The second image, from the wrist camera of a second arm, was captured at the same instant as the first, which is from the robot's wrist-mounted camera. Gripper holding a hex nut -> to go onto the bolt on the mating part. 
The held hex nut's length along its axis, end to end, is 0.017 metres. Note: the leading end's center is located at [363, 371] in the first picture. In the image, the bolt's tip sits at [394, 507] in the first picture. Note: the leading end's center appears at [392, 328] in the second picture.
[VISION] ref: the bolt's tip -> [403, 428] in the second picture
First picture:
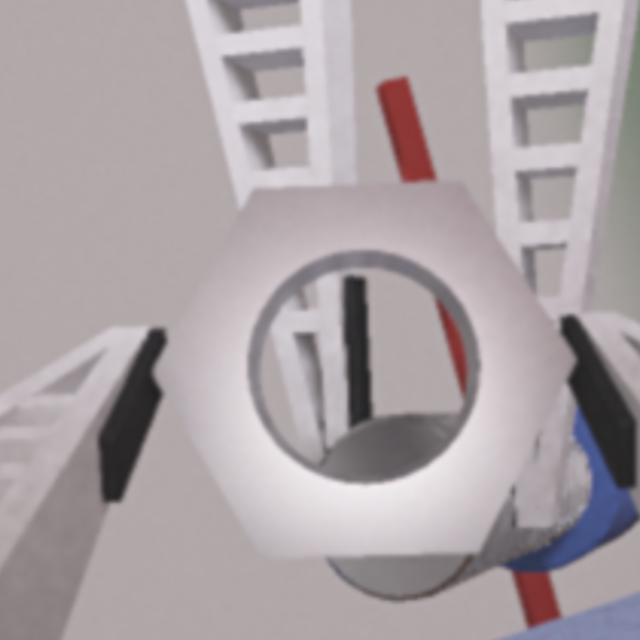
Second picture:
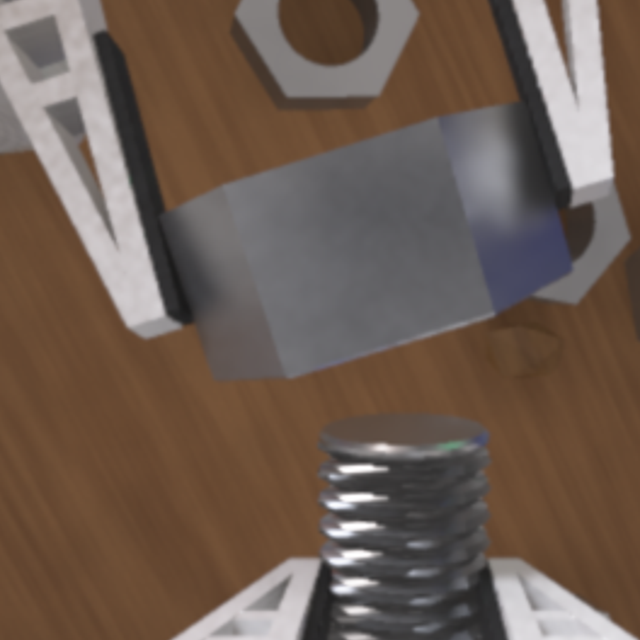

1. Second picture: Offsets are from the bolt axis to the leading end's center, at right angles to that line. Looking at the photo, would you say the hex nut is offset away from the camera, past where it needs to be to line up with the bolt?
No

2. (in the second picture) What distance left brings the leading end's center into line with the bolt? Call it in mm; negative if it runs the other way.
-1

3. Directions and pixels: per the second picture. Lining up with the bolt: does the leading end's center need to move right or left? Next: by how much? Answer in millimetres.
1 mm right

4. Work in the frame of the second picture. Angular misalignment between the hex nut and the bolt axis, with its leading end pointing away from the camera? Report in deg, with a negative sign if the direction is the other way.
-1

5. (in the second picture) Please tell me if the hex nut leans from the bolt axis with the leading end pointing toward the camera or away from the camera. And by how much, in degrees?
1° toward
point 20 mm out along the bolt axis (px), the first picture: [335, 520]
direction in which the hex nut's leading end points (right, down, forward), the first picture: [0.04, 0.16, 0.99]
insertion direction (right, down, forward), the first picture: [0.33, 0.15, 0.93]
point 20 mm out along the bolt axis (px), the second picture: [403, 248]
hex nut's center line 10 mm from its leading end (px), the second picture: [362, 229]
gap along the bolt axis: 13 mm
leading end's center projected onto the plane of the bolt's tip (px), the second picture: [393, 456]
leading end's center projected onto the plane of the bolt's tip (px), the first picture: [399, 374]

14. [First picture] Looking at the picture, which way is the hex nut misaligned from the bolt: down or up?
Up

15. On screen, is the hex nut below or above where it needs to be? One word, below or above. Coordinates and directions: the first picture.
above
